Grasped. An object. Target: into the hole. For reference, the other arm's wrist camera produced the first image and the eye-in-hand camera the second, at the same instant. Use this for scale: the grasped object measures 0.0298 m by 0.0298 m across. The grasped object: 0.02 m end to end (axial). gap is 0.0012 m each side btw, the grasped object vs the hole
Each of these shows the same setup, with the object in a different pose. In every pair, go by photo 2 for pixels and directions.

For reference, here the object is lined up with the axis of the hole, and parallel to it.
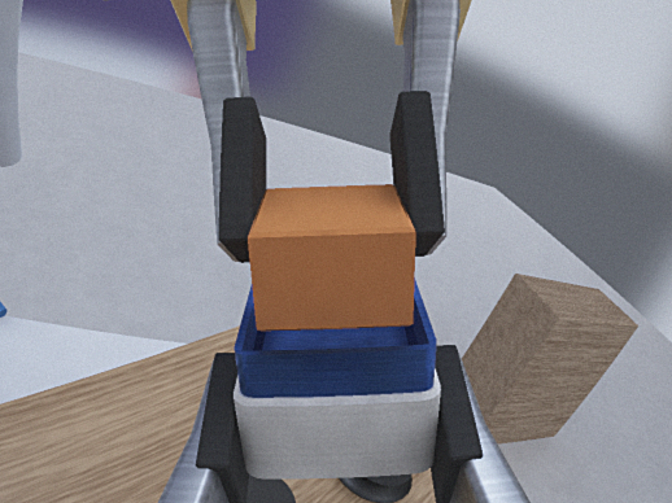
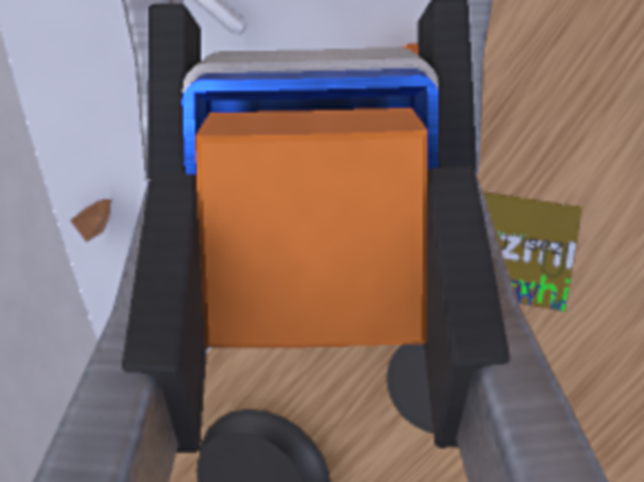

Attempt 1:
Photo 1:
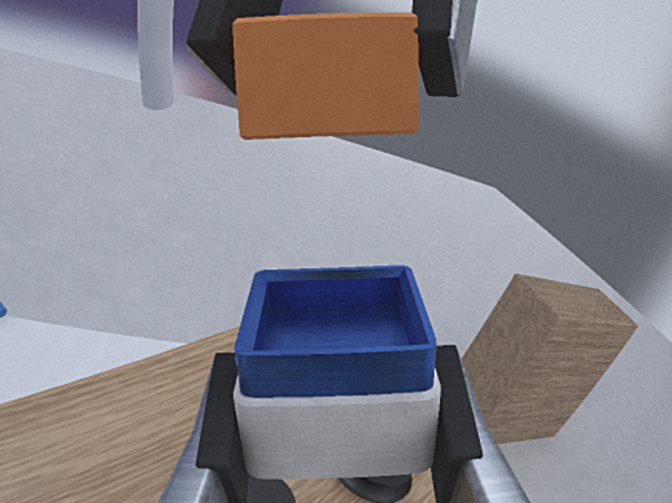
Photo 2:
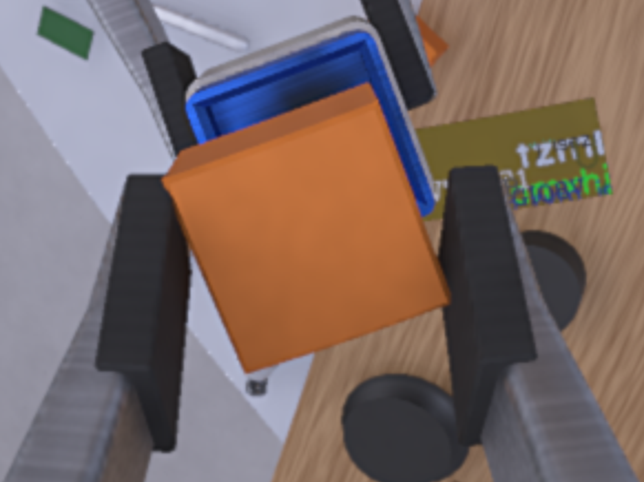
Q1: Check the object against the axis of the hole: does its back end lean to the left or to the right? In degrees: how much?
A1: 0°
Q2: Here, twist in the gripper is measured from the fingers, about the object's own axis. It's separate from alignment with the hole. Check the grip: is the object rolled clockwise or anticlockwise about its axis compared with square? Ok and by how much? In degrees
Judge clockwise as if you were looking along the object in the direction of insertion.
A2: Anticlockwise, 19°
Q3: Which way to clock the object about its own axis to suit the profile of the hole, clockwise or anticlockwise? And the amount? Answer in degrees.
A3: 0°
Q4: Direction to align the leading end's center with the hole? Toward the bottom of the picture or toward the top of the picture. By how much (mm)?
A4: Down, 0.6 mm
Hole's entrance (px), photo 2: (311, 157)
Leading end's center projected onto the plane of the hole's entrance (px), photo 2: (309, 154)
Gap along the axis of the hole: 39.4 mm

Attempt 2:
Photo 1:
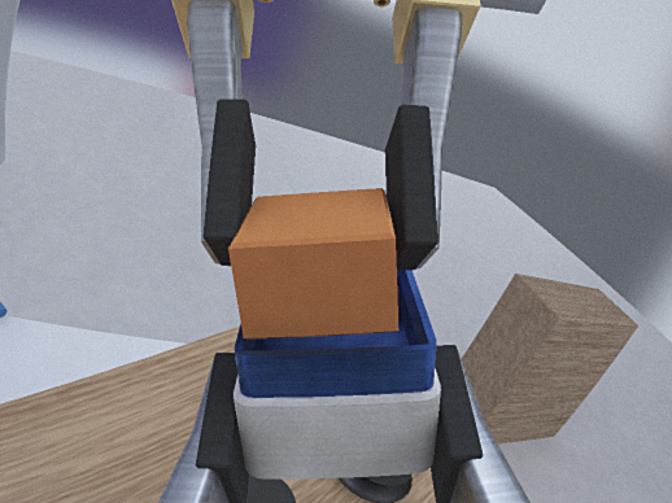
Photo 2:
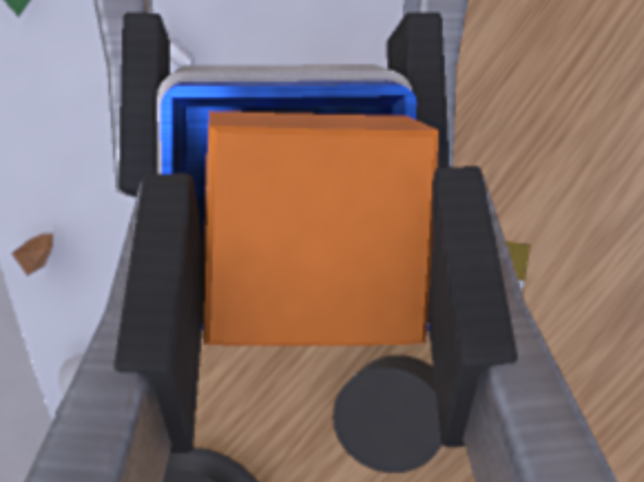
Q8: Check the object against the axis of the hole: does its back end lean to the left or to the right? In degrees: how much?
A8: Right, 3°
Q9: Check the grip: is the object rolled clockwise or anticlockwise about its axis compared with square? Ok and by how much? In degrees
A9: Clockwise, 4°
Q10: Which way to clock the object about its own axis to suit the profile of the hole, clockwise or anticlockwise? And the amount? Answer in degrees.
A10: Anticlockwise, 2°
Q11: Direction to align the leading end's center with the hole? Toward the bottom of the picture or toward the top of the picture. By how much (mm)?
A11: Down, 0.4 mm
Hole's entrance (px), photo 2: (289, 211)
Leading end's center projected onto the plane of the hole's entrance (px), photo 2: (304, 209)
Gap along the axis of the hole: 0.9 mm

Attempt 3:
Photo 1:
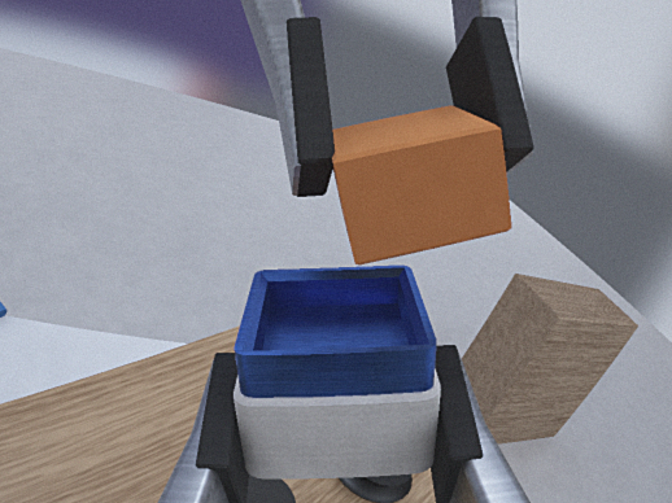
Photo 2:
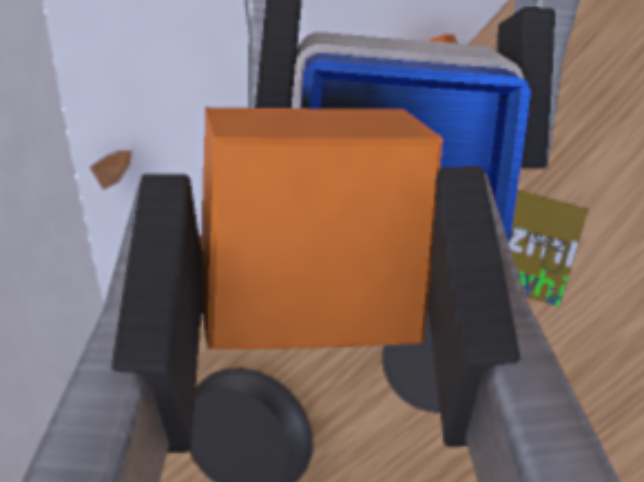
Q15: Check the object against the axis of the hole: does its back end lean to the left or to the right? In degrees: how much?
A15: Right, 9°
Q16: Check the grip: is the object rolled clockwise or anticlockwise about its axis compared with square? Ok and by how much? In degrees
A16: Clockwise, 4°
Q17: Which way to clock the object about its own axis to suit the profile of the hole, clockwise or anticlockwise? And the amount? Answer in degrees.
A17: Clockwise, 3°
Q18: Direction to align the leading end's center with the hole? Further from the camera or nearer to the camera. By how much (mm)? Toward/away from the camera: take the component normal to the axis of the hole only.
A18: Further, 4.6 mm
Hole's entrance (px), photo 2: (407, 180)
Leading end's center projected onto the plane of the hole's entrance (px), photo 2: (301, 173)
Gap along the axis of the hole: 17.9 mm
